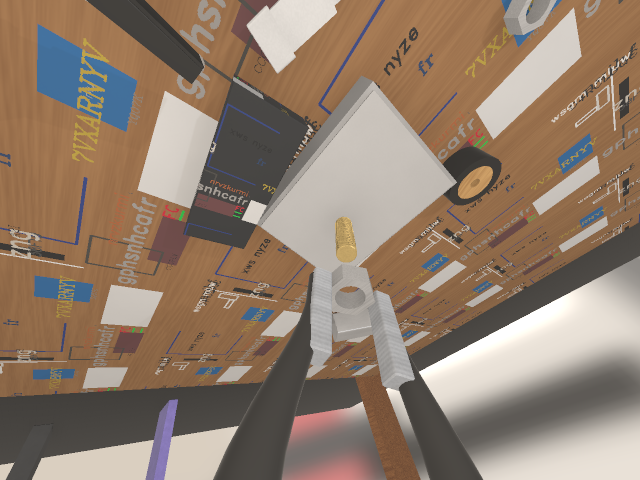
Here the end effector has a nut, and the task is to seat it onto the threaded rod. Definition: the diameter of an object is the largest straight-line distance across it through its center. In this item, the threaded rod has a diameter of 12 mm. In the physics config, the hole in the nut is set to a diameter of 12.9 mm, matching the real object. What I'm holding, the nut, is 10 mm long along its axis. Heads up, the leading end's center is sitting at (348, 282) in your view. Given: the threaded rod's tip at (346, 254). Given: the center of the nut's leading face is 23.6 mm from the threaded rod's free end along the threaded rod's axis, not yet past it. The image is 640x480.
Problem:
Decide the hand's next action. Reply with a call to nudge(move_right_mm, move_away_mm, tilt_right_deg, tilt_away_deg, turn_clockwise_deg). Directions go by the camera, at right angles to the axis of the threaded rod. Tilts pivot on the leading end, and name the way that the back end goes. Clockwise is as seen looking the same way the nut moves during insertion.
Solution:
nudge(0.5, 0.1, 0, 0, 0)
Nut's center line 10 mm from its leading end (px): (350, 297)
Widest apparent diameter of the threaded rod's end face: 21 px
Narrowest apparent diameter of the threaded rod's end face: 17 px
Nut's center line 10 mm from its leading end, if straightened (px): (350, 297)
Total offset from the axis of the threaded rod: 0.5 mm
